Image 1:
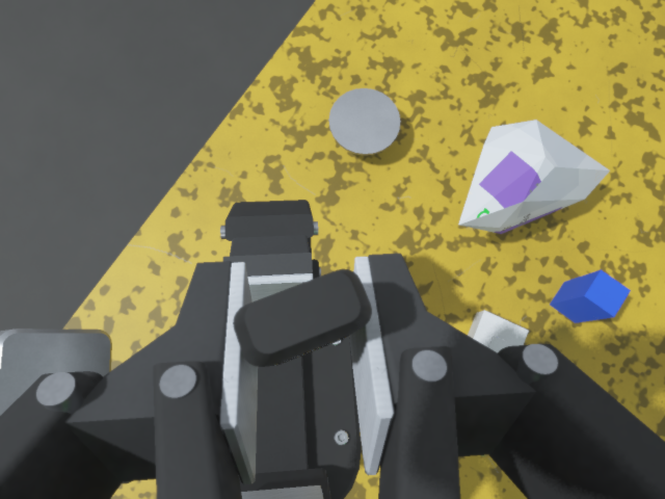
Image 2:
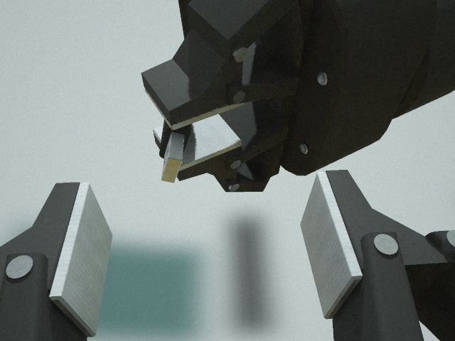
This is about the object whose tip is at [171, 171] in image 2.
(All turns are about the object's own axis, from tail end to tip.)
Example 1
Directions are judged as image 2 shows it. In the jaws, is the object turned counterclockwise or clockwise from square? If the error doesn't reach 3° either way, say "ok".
Clockwise
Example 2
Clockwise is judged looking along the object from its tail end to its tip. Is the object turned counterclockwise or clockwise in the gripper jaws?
Counterclockwise
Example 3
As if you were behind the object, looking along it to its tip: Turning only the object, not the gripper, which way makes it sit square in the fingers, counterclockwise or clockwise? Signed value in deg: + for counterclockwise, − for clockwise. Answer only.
-18
